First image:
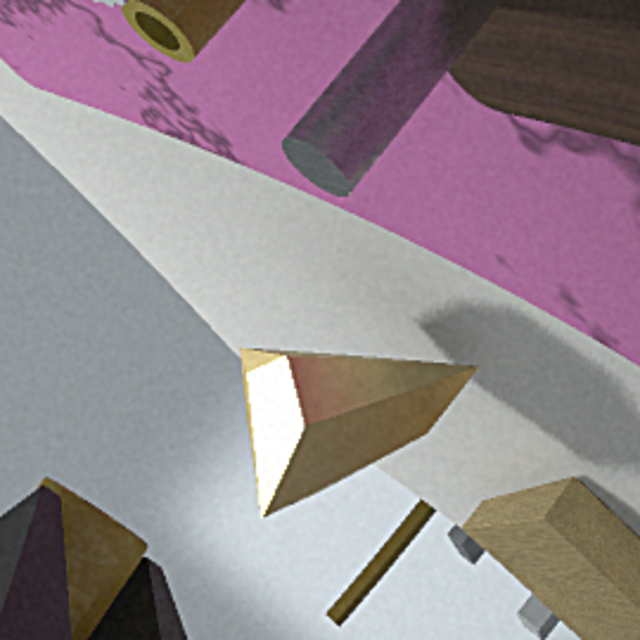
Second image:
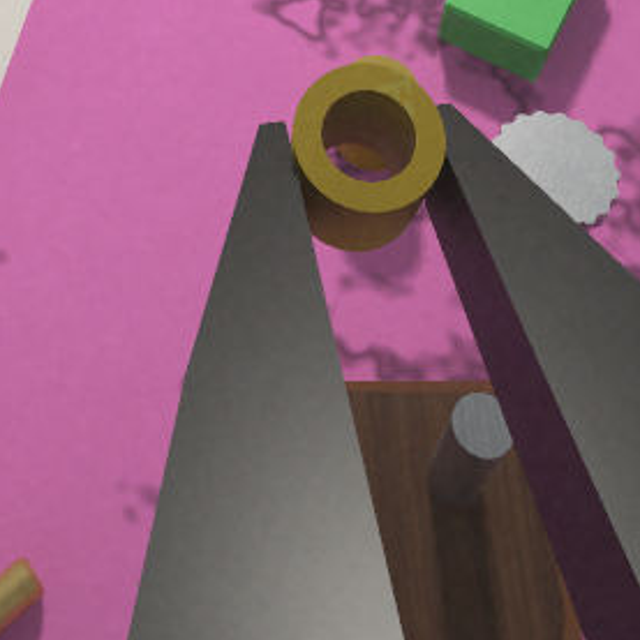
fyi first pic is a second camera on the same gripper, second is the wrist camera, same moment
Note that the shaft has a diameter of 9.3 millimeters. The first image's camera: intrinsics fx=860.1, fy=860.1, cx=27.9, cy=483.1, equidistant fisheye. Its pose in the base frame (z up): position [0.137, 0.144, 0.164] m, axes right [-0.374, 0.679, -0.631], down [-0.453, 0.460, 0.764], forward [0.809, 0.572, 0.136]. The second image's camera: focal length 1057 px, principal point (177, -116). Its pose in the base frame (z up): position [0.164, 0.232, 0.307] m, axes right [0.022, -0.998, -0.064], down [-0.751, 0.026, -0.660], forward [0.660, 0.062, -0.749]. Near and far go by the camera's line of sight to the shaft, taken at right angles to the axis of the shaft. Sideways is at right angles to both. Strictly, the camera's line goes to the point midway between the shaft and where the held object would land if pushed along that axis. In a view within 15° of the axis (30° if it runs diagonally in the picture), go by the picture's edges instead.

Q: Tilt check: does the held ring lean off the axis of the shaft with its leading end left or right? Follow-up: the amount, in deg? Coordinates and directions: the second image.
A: Left, 5 deg
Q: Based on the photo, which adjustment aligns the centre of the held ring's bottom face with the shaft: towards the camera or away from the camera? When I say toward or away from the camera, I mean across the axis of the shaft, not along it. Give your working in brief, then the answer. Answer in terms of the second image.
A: The second image: leading end at (352, 184), shaft at (483, 424)
The first image: leading end at (97, 510), shaft at (315, 167)
Let g be the gap along the axis, d the offset away from the second image's camera, and s the offset to the right in the second image
s ≈ -26.0 mm
In the second image it looks 15.0 mm out along the axis: 0.3 g + 0.93 d + 0.22 s = 15.0
In the first image it looks 52.7 mm out along the axis: 0.94 g + 0.17 d - 0.31 s = 52.7
Solving: g = 46.2 mm, d = 7.4 mm
=> Towards
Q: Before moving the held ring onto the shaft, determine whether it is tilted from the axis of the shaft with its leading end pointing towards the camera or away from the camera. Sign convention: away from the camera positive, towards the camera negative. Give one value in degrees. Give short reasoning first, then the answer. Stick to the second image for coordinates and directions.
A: If it were straight, the held ring would be seen about 26° from end-on
It's seen about 16° from end-on
Its back end leans 26 - 16 = 10° towards the camera, so its leading end points away from the camera
=> +10
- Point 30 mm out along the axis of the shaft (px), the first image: (142, 378)
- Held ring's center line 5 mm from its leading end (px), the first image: (76, 541)
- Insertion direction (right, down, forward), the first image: [0.63, -0.76, -0.14]
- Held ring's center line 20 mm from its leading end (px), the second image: (367, 138)
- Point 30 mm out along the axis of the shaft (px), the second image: (518, 361)
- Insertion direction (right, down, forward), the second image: [0.06, 0.66, 0.75]
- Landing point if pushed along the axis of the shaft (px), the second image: (335, 311)
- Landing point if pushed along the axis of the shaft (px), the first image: (312, 250)
